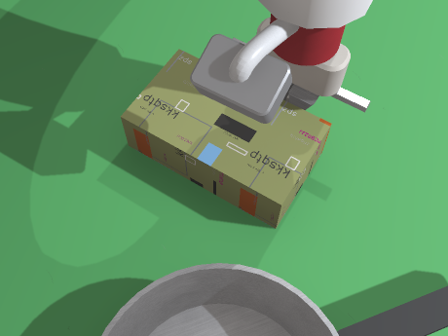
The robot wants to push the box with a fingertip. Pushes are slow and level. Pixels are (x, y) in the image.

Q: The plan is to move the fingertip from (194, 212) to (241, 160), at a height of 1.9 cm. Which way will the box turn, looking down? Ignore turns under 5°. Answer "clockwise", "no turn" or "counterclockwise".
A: counterclockwise
